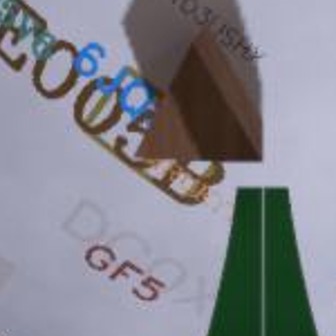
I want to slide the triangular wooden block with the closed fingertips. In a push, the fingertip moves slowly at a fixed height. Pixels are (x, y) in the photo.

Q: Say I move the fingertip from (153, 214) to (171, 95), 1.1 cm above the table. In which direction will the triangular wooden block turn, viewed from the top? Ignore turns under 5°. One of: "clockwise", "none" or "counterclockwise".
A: clockwise

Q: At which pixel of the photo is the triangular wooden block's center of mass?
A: (202, 104)

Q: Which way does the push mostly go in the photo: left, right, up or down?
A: up
